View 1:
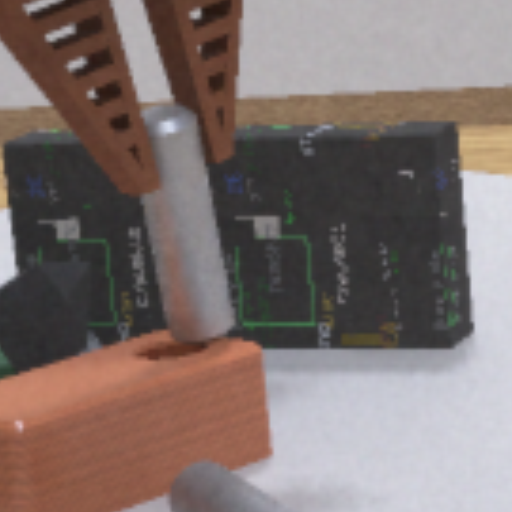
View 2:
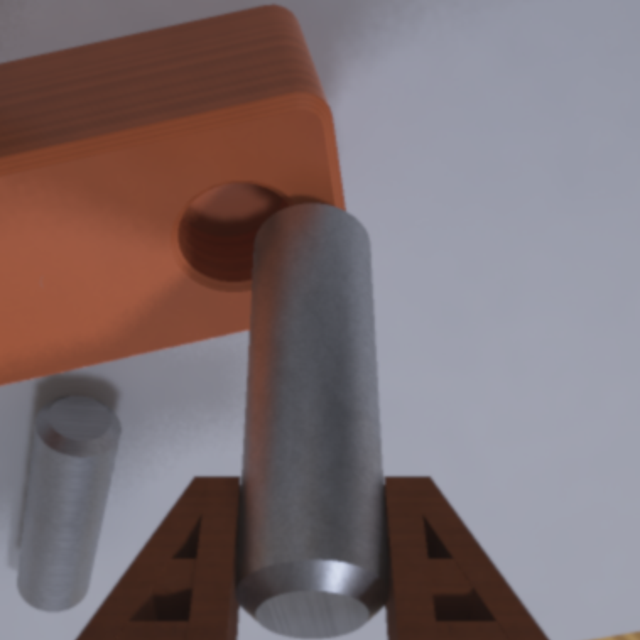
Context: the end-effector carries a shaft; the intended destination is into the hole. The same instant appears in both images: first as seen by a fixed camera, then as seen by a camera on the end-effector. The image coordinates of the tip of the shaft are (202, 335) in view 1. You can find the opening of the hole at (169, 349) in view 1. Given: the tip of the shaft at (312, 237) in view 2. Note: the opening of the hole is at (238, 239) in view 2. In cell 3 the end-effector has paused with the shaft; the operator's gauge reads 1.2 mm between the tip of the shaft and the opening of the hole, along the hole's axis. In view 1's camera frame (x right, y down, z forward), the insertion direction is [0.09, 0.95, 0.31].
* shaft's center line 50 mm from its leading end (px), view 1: (161, 121)
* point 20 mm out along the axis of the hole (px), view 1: (159, 259)
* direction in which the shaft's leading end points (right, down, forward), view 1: [0.15, 0.86, 0.48]
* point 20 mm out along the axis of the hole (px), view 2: (259, 344)
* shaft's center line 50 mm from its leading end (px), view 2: (312, 598)
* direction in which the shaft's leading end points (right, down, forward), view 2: [0.00, -0.80, 0.60]
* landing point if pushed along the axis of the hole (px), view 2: (310, 232)
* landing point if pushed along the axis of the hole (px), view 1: (203, 340)
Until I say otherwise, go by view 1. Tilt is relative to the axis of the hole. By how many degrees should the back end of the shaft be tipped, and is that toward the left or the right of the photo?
4°, toward the right.
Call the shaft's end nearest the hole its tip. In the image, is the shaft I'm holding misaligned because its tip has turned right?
Yes
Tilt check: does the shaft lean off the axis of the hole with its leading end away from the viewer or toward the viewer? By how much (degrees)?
away, 11°
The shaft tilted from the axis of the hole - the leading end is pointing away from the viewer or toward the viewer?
away
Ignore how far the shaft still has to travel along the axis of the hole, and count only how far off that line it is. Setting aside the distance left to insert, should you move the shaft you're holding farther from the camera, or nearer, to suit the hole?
Nearer
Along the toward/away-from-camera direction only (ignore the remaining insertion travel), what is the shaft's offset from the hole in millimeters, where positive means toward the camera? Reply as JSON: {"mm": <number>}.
{"mm": -5.2}
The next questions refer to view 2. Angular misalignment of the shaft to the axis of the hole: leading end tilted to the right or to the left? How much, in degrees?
right, 11°
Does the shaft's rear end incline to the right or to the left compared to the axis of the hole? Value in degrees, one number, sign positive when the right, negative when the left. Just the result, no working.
-11
